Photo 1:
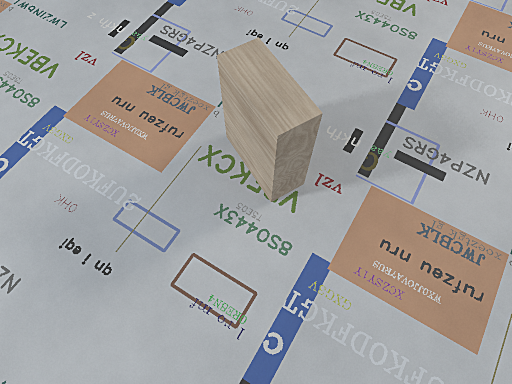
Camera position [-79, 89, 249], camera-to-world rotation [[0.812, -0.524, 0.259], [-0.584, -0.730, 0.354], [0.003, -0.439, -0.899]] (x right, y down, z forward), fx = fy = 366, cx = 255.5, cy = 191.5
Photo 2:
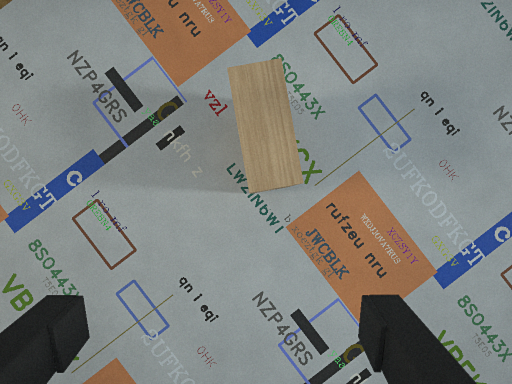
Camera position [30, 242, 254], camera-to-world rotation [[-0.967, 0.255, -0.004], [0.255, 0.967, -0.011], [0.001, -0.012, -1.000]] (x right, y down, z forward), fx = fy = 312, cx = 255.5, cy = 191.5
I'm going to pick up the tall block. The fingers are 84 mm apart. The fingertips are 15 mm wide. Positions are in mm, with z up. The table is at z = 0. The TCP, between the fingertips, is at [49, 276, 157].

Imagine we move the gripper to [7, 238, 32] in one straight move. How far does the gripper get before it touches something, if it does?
All the way
